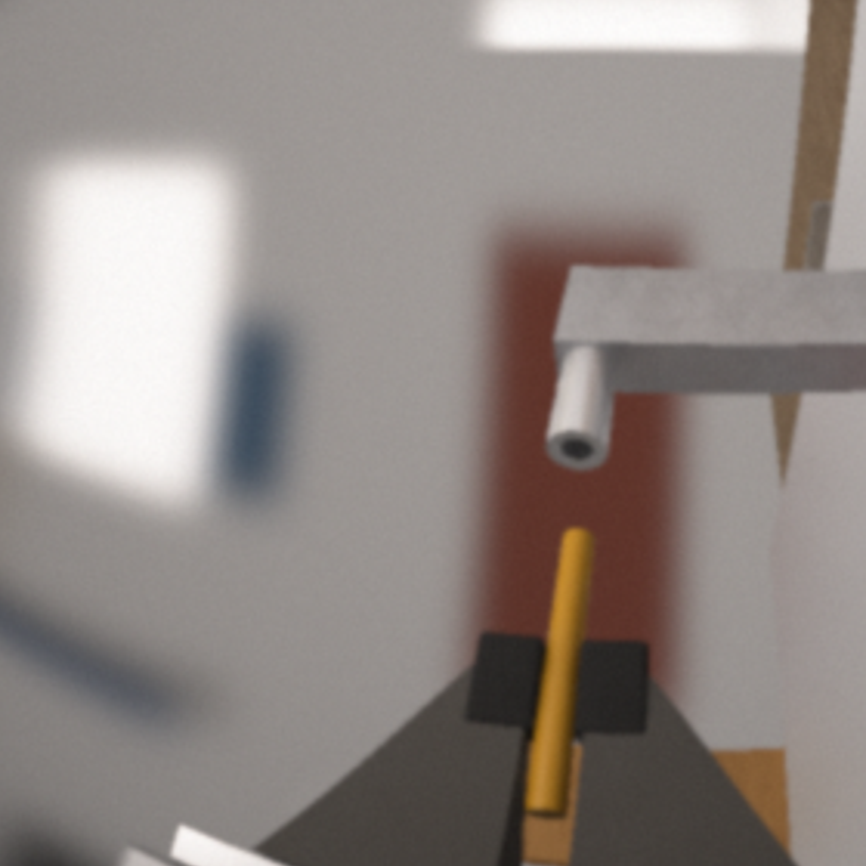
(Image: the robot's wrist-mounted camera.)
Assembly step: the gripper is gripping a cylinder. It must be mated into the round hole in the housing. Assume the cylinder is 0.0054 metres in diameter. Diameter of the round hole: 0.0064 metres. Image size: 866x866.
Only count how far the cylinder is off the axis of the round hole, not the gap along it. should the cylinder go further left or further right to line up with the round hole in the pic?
further left
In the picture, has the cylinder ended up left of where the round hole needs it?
No
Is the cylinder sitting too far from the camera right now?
Yes
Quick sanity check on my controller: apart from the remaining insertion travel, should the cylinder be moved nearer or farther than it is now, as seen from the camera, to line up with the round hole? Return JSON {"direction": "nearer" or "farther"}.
{"direction": "nearer"}
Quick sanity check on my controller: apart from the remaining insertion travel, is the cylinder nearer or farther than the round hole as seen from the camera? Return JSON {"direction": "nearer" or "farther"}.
{"direction": "farther"}
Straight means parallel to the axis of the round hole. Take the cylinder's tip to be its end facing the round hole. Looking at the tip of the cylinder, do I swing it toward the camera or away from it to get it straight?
Toward
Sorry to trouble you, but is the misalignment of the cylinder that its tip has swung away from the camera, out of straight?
Yes
